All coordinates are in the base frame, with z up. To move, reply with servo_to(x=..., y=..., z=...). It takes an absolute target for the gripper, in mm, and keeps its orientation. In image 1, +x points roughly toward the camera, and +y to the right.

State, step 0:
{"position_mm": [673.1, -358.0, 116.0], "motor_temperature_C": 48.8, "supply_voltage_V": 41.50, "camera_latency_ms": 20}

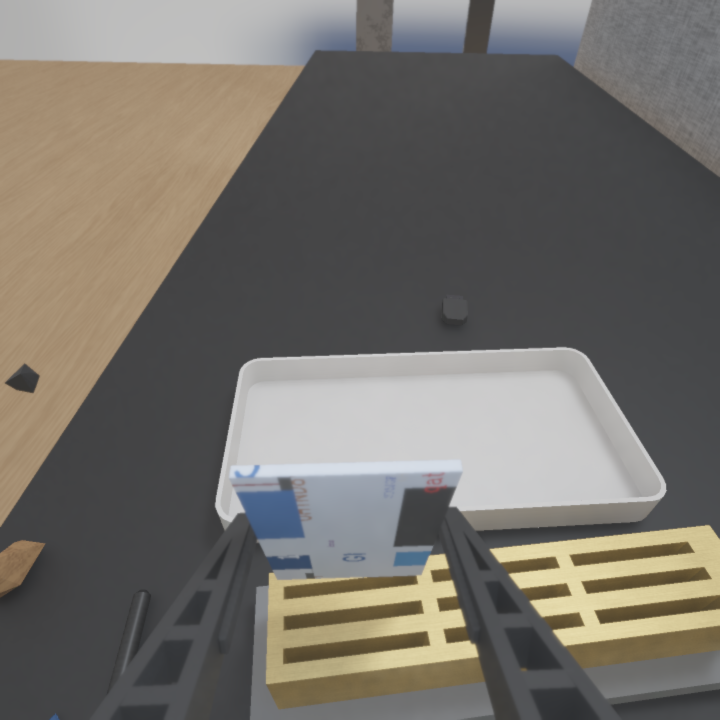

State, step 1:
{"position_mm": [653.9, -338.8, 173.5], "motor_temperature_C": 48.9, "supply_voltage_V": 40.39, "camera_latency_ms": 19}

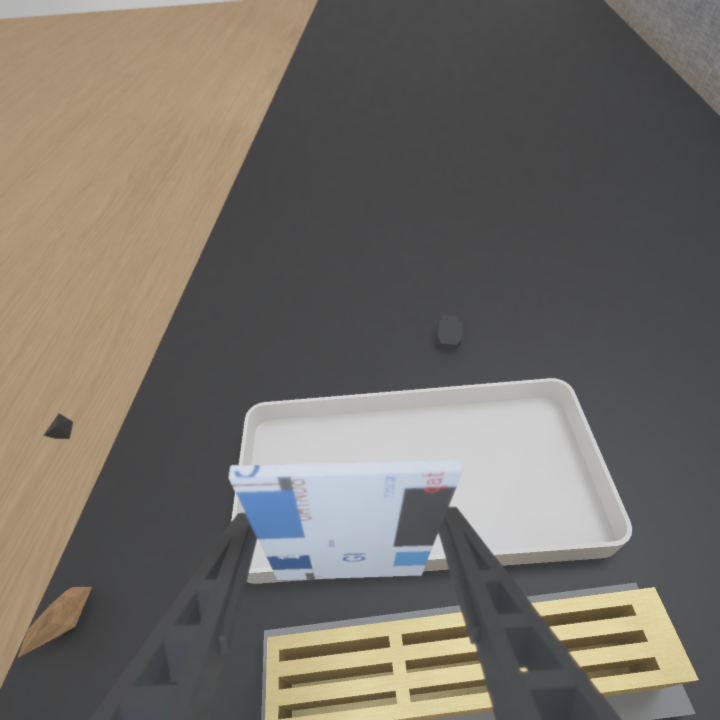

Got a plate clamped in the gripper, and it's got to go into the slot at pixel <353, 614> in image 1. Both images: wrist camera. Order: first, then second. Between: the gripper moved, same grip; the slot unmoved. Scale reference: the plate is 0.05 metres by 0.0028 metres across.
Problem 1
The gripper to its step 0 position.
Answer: servo_to(x=673.1, y=-358.0, z=116.0)
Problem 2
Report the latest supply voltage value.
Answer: 40.39 V
